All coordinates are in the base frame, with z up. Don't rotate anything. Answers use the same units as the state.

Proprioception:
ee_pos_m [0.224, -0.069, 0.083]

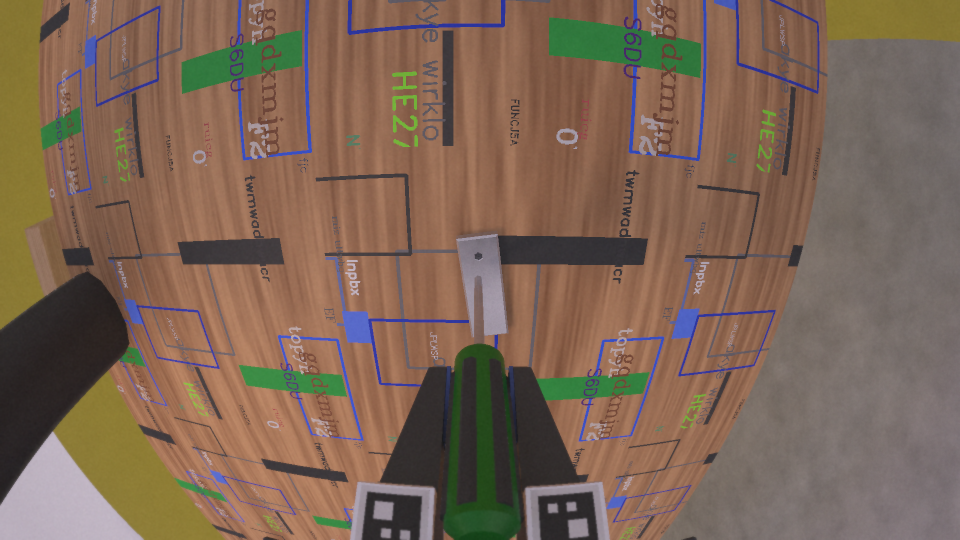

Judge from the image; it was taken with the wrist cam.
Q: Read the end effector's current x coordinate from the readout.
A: 0.224
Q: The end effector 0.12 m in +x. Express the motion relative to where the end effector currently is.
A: [0.120, 0.000, 0.000]
